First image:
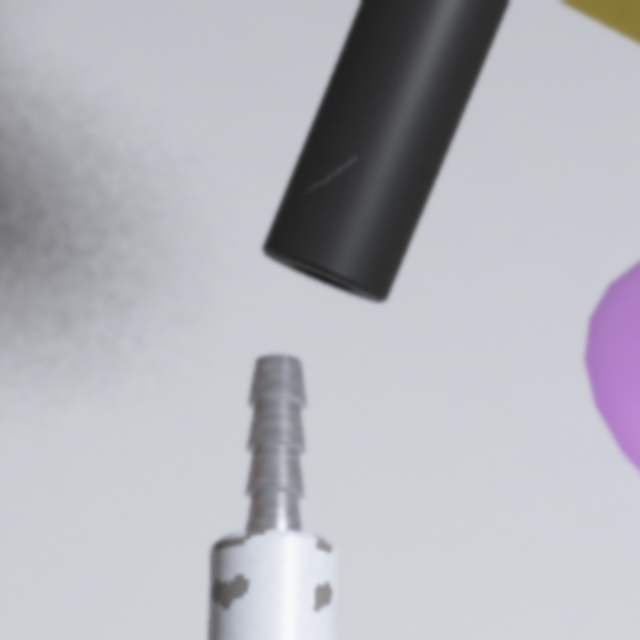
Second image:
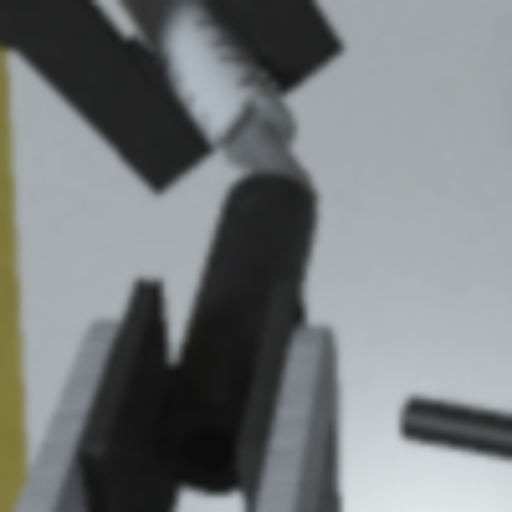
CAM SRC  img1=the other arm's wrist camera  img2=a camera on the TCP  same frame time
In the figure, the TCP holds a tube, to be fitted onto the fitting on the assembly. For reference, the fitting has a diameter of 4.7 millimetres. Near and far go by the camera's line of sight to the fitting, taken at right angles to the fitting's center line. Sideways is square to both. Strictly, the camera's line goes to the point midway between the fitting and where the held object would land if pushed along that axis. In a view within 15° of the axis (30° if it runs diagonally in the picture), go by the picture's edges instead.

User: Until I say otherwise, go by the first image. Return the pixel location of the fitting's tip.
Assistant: [278, 362]
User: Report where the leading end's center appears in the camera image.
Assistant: [322, 278]
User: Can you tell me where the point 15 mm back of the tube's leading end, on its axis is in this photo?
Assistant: [400, 86]
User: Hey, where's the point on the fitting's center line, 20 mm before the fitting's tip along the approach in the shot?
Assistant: [285, 123]
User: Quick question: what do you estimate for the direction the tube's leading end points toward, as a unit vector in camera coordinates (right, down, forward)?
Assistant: [-0.38, 0.91, 0.15]
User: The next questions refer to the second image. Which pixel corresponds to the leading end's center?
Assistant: [270, 212]
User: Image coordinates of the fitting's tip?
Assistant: [303, 201]
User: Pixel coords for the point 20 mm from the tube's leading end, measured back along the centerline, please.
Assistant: [245, 313]
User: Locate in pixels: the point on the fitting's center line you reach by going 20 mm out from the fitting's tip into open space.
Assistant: [373, 300]
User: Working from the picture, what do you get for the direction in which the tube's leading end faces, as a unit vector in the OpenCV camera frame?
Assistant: [0.02, -0.60, 0.80]
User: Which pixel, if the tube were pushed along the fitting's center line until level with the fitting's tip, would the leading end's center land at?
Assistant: [255, 189]
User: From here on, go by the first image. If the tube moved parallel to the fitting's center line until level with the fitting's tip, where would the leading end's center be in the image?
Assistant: [321, 339]
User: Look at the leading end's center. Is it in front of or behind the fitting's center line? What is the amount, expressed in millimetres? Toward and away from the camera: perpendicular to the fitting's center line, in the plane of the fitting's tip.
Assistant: 5.2 mm in front
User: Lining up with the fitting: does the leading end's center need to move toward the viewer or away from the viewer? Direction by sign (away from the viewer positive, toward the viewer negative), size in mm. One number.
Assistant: 5.2
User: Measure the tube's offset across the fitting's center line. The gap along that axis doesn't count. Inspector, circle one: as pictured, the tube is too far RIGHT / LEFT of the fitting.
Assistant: Right
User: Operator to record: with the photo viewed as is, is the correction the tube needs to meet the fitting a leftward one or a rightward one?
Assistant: Leftward
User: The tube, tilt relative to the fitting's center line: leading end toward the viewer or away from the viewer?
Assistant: away
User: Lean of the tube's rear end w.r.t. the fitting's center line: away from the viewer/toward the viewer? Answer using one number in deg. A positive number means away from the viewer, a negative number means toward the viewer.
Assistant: -17.8
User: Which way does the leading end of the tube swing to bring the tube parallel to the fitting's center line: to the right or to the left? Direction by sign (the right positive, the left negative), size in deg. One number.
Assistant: 21.0
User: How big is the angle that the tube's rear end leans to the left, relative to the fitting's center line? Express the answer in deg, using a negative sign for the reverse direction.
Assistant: -21.0
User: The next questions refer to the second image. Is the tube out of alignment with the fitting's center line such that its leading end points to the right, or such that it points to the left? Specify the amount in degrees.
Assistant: 22.1° right
